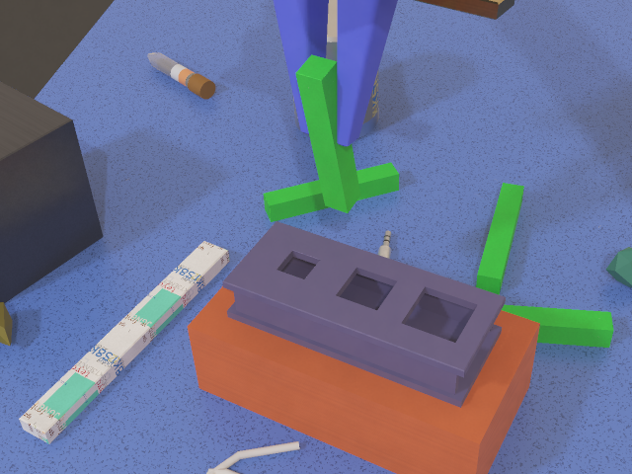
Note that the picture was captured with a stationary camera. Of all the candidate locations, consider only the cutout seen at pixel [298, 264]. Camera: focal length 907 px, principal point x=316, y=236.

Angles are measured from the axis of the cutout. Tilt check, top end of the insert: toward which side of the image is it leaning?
Left
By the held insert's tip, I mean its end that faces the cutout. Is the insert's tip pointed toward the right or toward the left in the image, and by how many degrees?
Toward the right, 7°
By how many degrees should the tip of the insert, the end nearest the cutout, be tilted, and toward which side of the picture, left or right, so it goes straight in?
7° to the left
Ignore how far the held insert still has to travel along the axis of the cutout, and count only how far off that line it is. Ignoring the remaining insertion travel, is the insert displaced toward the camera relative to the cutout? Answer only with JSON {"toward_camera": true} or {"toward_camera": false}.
{"toward_camera": false}
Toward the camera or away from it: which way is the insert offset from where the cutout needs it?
Away
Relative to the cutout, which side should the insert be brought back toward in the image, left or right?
Left
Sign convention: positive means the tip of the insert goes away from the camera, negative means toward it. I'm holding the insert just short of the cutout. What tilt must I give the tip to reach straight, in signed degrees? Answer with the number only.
-8
